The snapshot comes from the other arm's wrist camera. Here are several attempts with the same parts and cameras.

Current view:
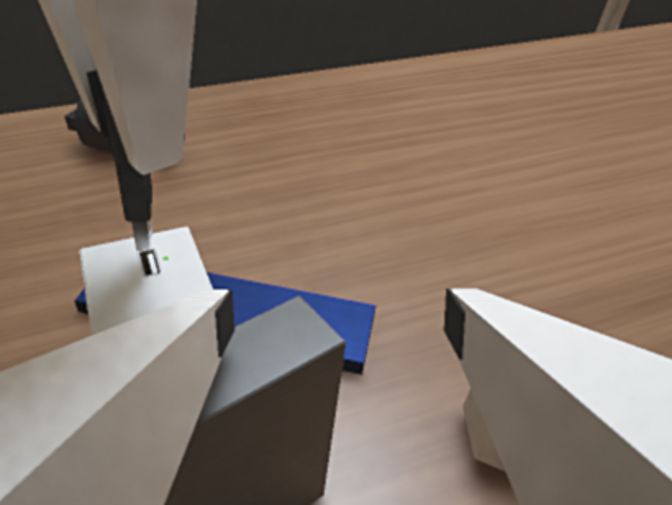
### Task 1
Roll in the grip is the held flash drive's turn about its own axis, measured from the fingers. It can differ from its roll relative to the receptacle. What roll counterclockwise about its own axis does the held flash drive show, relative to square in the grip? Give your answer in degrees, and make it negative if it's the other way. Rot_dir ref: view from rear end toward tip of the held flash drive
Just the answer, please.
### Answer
-26

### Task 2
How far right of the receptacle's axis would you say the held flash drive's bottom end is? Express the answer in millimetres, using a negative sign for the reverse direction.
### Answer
0.0

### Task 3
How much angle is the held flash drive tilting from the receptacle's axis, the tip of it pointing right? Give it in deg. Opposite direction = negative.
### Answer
-3

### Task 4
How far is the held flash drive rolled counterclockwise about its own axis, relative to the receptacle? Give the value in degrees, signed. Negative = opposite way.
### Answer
-12

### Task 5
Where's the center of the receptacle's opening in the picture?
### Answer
(149, 262)

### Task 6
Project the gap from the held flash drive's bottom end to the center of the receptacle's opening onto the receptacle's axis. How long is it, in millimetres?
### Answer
9.6 mm

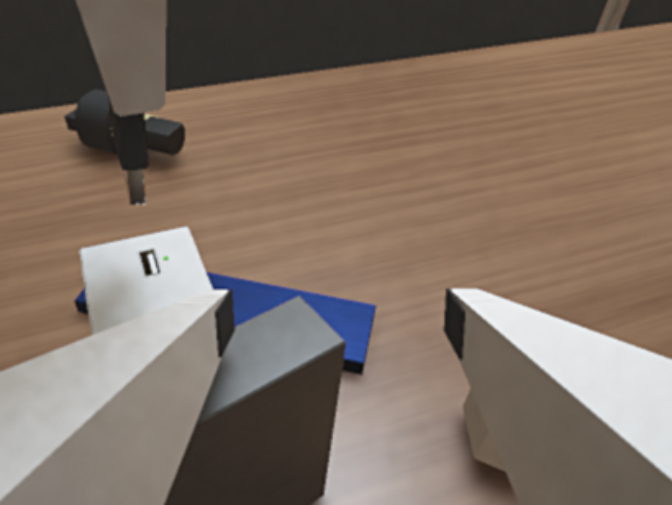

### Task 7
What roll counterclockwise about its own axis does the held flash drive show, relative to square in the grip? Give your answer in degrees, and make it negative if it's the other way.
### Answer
0

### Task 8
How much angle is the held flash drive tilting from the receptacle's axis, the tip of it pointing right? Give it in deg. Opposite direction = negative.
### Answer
-6

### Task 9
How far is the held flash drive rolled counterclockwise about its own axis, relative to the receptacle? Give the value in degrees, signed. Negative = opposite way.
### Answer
0

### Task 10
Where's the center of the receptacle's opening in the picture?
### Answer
(149, 262)

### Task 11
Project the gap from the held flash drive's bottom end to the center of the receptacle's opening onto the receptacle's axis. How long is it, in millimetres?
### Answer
23.4 mm

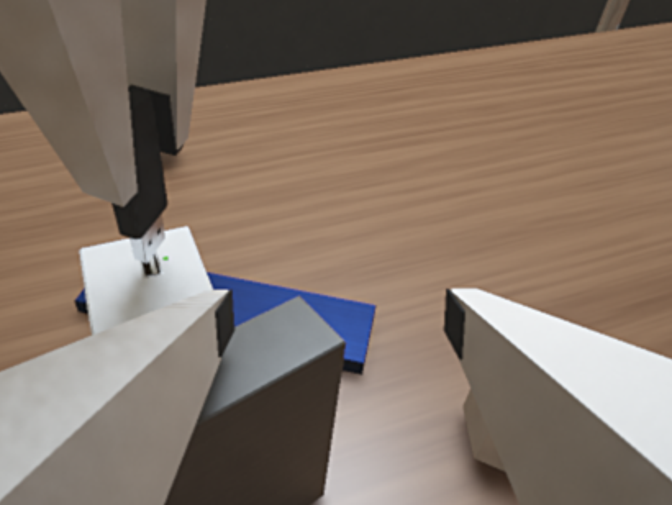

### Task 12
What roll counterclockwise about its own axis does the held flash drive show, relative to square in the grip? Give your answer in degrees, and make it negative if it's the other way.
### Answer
2

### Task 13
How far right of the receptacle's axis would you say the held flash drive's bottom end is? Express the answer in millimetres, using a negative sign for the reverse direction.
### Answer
1.1

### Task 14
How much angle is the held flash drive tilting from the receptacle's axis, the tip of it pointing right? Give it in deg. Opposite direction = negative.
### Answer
0

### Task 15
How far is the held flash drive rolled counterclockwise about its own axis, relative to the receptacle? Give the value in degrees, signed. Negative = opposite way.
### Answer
-41

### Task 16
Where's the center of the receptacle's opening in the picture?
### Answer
(149, 262)

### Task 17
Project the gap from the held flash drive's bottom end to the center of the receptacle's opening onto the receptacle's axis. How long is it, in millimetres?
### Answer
6.1 mm
